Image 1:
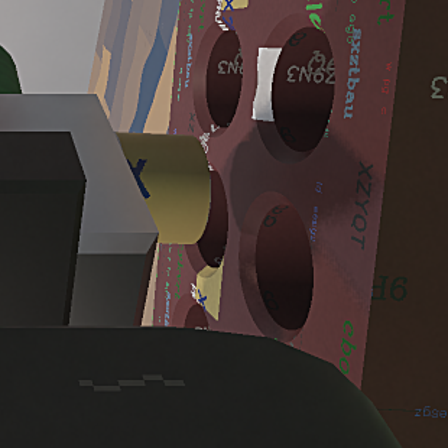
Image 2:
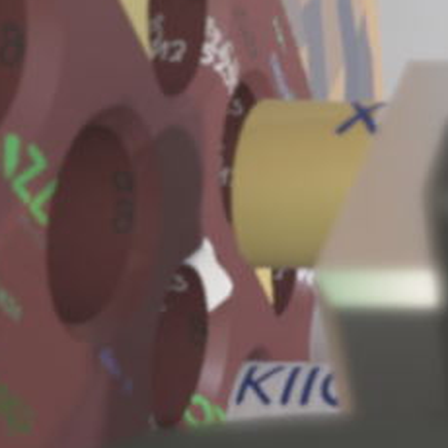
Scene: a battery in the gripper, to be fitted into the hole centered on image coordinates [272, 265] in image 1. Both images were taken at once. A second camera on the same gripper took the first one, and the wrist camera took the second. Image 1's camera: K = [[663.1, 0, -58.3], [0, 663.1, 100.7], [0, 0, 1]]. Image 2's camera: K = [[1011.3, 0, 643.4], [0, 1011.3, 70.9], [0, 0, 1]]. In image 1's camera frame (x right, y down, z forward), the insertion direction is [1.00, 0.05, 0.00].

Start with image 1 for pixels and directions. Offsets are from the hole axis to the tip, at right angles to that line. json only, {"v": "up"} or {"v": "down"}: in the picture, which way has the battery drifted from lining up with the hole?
{"v": "up"}

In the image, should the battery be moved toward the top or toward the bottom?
Bottom

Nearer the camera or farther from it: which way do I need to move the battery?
Nearer the camera.

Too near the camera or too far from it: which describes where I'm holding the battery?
Too far from it.

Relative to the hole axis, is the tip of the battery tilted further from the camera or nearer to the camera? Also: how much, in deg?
1° nearer

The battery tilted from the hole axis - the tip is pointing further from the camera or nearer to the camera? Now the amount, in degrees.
1° nearer
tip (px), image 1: x=191, y=189
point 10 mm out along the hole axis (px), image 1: x=207, y=261
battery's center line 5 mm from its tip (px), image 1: x=161, y=187
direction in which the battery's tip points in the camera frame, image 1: [1.00, 0.04, -0.01]
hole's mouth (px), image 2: x=111, y=223
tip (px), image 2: x=259, y=183
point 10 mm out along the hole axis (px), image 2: x=217, y=226
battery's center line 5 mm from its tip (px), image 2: x=305, y=183
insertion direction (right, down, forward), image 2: [-1.00, -0.03, -0.04]
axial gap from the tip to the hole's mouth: 9 mm
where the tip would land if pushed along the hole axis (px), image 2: x=173, y=180
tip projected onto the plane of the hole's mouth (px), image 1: x=245, y=192

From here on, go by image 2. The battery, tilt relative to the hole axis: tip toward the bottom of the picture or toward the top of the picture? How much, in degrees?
1° down
